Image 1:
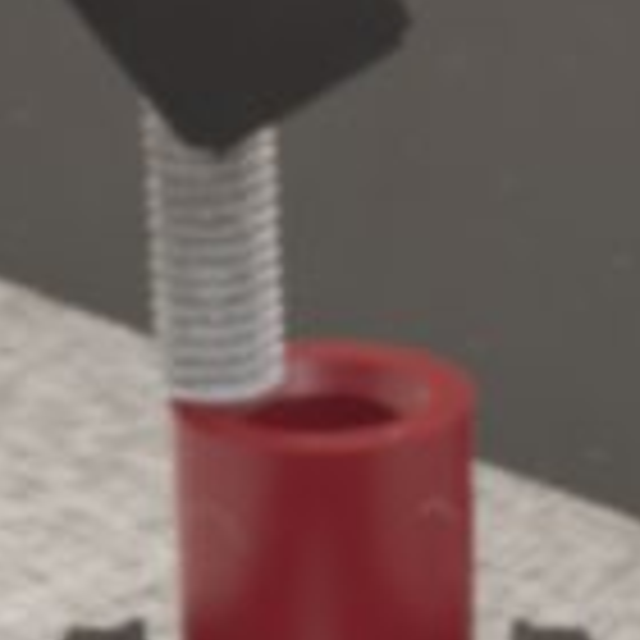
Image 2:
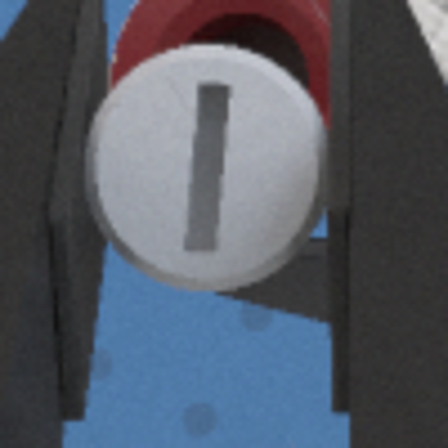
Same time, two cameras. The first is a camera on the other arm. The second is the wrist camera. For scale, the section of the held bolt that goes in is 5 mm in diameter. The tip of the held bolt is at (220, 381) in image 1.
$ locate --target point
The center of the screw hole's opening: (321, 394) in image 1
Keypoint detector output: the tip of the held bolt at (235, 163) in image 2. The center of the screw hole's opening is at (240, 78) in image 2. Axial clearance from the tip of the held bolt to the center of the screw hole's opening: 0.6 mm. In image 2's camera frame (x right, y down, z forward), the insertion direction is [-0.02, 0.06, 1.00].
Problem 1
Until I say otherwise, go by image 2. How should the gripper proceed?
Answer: Move the held bolt 0.39 cm up in the image. Then slide it straight in.
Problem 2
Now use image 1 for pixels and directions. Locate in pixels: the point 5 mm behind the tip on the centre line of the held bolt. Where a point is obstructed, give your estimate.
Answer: (215, 259)
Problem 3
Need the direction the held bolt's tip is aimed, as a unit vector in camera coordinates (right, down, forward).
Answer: [0.01, 0.91, 0.41]
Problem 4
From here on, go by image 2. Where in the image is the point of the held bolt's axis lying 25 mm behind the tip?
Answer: (207, 167)
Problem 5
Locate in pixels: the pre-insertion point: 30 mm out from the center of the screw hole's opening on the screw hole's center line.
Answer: (204, 56)
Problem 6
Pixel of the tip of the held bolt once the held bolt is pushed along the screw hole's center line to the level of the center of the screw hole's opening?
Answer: (235, 163)
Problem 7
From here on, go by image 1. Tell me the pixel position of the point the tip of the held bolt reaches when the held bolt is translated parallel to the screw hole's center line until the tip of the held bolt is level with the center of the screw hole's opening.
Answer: (221, 395)
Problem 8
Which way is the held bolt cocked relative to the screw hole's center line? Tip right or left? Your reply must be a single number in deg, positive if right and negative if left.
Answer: 1
